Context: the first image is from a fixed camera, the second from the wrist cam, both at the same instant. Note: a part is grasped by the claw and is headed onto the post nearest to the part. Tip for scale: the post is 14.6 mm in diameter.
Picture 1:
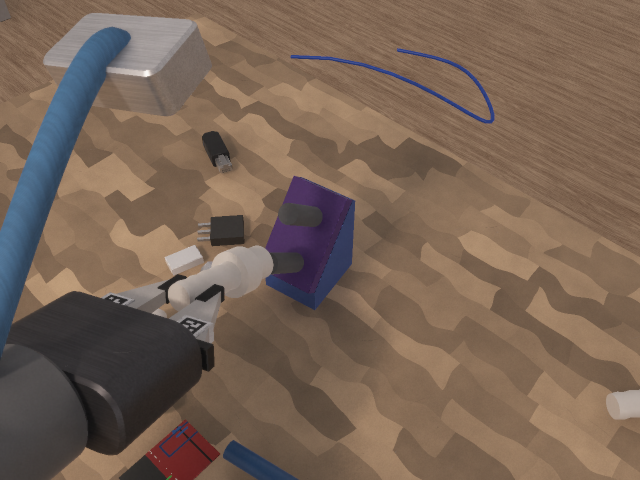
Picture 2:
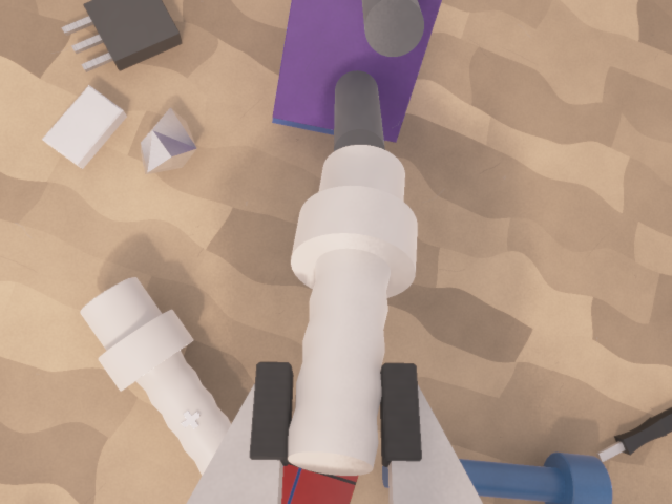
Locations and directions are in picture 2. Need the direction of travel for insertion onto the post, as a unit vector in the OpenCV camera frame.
[0.00, -0.63, 0.78]
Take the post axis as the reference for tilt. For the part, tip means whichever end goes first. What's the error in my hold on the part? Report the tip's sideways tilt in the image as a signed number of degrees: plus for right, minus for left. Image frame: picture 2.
7°
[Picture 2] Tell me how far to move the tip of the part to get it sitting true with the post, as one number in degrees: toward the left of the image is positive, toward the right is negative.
7°
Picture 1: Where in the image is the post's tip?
(268,263)
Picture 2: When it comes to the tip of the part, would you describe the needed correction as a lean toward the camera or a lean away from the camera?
Away
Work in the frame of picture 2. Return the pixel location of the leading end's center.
(363,173)
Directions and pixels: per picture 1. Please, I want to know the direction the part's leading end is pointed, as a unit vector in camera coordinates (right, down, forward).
[0.52, -0.24, 0.82]
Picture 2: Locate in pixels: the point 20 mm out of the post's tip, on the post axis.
(361,191)
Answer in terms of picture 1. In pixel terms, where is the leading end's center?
(259,261)
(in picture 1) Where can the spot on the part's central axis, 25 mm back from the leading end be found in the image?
(235,272)
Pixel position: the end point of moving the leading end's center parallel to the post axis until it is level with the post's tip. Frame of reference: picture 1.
(269,261)
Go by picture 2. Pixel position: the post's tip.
(359,152)
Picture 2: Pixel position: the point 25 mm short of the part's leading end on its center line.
(354,252)
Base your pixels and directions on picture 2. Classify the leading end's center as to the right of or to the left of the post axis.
Right
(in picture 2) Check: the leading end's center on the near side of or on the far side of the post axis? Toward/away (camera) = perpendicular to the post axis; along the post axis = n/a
Near side
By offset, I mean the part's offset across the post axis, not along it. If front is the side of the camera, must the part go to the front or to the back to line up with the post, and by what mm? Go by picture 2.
To the back, 2 mm.
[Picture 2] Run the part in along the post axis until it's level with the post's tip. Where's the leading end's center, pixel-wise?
(362,147)
